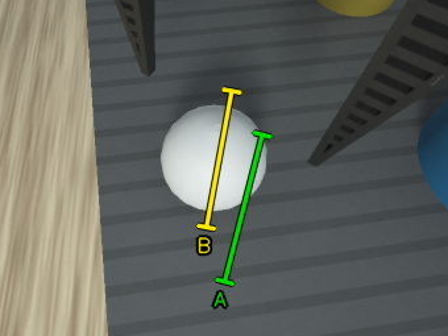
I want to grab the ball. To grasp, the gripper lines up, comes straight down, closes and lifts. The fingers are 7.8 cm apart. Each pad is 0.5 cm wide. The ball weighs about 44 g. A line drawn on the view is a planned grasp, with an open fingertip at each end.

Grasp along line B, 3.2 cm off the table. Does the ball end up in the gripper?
Yes
